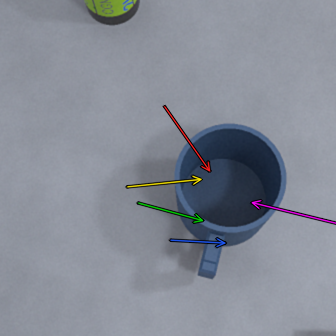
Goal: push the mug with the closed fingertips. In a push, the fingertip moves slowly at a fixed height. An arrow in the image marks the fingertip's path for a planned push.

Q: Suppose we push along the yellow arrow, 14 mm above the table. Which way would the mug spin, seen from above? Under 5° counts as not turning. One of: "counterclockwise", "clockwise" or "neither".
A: clockwise
